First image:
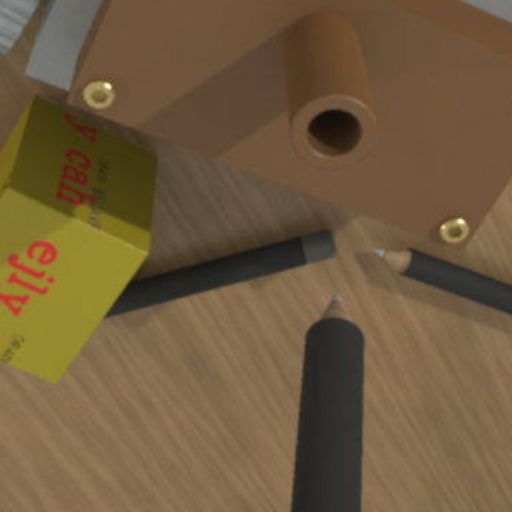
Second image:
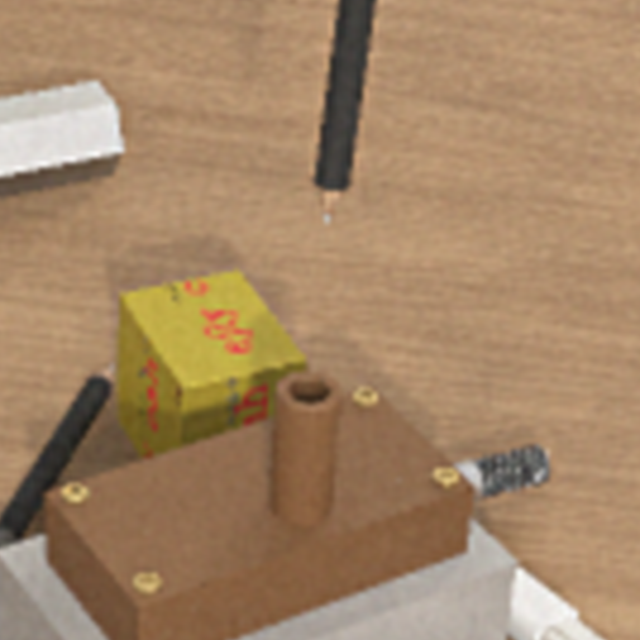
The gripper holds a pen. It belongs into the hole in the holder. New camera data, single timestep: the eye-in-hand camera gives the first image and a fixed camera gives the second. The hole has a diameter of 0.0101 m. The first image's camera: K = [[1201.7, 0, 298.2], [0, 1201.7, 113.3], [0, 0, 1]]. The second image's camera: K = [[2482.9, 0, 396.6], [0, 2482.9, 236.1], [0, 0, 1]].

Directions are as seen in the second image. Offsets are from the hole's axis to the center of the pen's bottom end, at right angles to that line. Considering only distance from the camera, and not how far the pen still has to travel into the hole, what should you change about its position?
Move it closer to the camera
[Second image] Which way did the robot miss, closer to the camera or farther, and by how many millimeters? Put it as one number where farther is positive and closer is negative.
+3.0 mm
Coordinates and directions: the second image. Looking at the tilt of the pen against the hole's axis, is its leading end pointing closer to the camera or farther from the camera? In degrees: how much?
Closer, 5.4°
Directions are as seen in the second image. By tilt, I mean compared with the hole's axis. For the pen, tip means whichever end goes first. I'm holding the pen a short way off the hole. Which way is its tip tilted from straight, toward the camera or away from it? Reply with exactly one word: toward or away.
toward
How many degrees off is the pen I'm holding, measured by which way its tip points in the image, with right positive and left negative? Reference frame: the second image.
-3.4°
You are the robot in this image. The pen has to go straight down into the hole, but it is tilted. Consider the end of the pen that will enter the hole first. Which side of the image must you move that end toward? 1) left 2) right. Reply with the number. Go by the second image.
2
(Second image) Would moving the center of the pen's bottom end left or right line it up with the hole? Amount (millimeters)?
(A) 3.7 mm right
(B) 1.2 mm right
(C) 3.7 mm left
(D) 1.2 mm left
D
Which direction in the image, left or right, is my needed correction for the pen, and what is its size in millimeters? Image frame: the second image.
Left, 1.2 mm
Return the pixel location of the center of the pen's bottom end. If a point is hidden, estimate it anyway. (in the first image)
(337, 296)
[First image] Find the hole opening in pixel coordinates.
(334, 134)
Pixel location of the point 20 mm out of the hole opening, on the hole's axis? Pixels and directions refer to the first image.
(343, 193)
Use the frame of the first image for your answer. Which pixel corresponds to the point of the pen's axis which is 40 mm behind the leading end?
(326, 500)
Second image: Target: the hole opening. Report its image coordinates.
(309, 389)
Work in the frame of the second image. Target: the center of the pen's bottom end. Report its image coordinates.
(326, 221)
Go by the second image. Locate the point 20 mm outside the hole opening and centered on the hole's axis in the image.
(314, 322)
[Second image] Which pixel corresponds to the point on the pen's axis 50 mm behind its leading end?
(353, 26)
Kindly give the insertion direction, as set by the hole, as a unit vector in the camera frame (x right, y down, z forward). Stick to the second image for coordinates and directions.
[-0.08, 0.84, 0.54]
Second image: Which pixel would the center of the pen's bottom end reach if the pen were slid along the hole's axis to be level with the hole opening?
(314, 382)
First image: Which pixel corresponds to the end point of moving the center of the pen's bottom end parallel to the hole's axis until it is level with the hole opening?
(317, 136)
